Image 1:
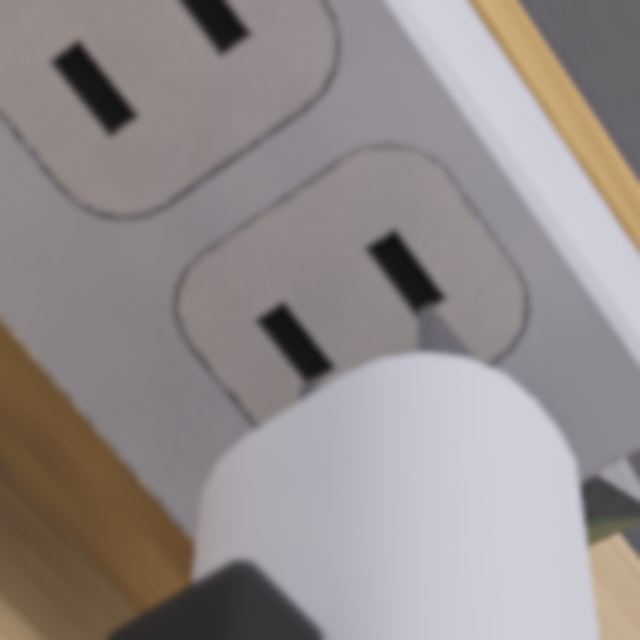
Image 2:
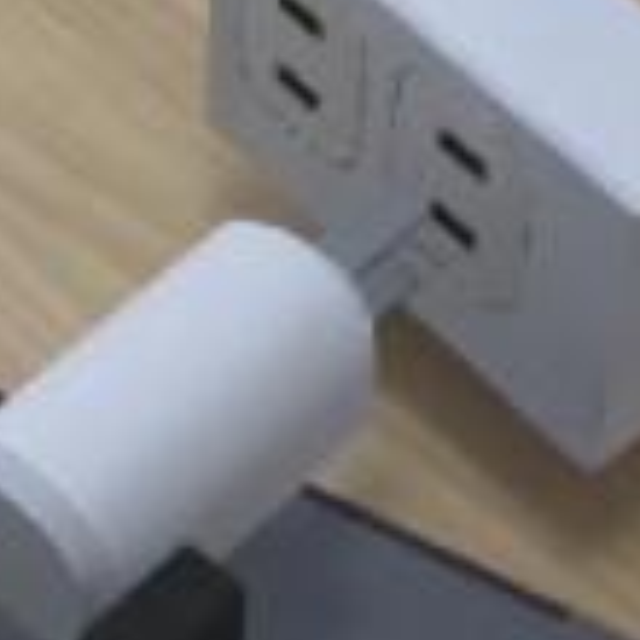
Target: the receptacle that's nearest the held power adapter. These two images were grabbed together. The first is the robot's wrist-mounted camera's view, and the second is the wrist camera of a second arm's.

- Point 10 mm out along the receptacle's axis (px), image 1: (339, 356)
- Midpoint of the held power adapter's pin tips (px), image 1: (385, 368)
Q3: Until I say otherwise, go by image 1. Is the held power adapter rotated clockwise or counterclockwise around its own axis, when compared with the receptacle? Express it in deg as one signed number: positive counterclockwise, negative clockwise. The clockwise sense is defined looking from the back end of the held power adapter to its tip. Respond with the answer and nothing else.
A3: 0
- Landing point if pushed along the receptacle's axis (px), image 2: (476, 188)
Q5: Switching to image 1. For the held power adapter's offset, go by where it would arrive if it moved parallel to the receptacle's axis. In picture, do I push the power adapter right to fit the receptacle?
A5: No
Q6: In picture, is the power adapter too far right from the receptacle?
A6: Yes
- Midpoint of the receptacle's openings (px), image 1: (350, 309)
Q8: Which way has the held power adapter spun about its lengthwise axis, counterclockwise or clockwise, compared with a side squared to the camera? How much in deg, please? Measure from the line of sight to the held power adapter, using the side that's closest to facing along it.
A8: Counterclockwise, 35°
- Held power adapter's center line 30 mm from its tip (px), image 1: (388, 581)
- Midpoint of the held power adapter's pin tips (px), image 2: (408, 231)
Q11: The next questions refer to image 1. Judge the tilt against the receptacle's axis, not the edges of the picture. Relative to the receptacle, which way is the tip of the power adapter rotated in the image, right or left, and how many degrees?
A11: Left, 6 degrees
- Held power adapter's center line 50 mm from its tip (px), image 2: (110, 486)
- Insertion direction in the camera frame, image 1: [0.08, -0.55, 0.83]
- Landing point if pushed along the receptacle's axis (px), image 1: (394, 317)
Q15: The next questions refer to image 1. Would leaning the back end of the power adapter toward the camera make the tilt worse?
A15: No
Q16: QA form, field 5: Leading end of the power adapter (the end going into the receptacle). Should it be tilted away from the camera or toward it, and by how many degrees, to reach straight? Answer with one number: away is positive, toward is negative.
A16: 6°
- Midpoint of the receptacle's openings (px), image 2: (457, 190)
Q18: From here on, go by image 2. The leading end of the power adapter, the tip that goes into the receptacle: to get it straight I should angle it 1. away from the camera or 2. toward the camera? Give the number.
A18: 2
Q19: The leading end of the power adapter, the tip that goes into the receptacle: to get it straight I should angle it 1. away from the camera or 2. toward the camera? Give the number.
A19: 2
